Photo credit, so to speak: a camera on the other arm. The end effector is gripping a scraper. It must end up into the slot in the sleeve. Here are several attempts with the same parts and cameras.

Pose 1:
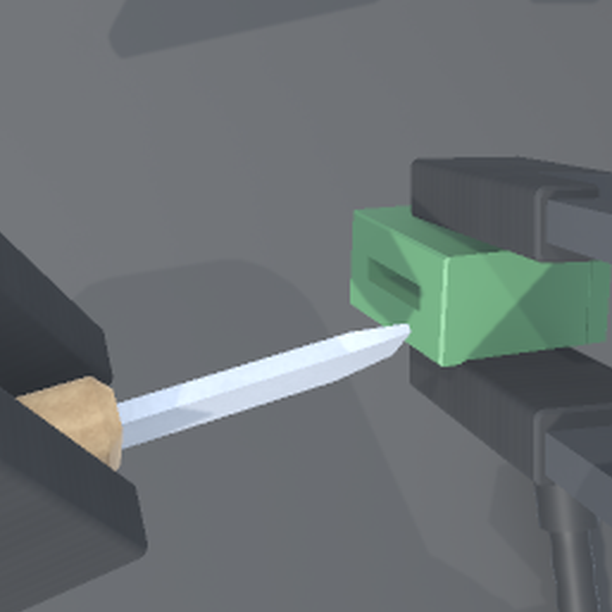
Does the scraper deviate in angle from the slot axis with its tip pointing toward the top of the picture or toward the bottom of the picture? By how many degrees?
Up, 8.8 degrees
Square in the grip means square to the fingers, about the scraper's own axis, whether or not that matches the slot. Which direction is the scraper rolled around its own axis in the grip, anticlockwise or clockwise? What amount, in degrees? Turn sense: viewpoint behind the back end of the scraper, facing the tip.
Clockwise, 13.9 degrees
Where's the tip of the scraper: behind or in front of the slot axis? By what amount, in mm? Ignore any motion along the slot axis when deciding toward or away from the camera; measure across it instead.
In front, 6.4 mm
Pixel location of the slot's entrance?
(392, 282)
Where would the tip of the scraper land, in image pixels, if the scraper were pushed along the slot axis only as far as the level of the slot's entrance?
(424, 336)
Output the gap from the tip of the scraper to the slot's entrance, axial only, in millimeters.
3.7 mm

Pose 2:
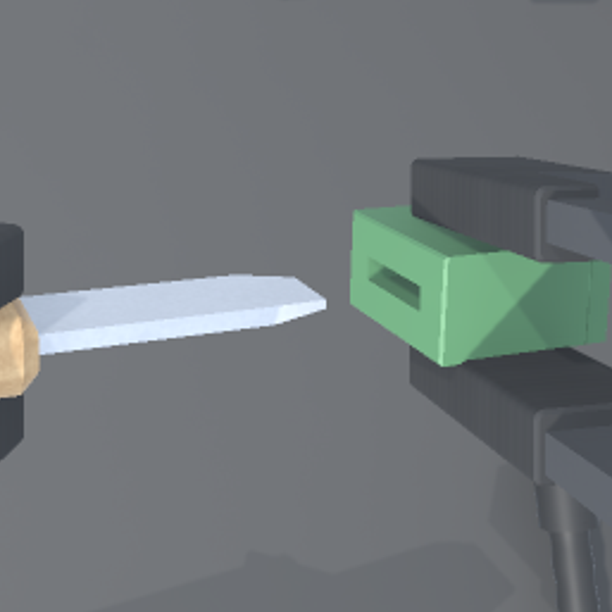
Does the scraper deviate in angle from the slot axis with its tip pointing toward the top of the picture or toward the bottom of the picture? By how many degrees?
0.0 degrees
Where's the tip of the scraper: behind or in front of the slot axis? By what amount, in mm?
0.0 mm
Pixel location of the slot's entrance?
(392, 282)
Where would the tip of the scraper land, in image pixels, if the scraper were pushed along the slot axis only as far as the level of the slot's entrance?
(392, 282)
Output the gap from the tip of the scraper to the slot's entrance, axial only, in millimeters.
12.6 mm

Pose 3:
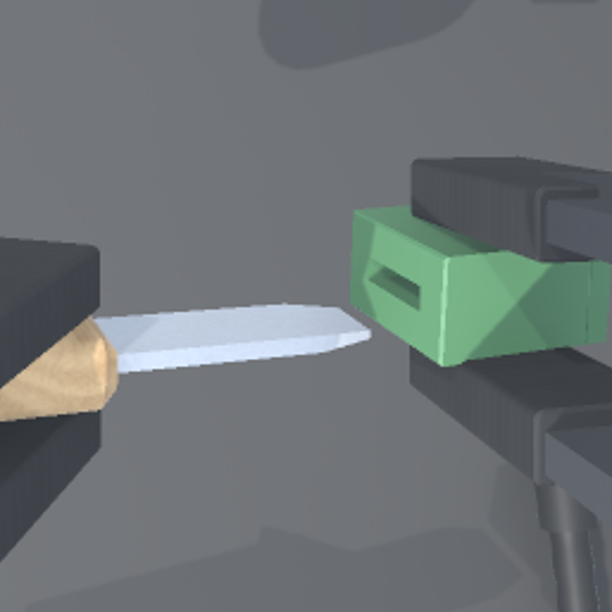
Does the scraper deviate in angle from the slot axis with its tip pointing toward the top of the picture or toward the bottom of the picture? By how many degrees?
Down, 2.1 degrees
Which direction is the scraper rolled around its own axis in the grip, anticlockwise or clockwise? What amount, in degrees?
0.0 degrees
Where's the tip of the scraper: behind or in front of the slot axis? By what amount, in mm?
Behind, 9.3 mm
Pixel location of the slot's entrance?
(392, 282)
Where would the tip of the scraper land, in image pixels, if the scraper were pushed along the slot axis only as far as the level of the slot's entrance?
(366, 321)
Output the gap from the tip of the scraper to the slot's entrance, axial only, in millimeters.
2.1 mm
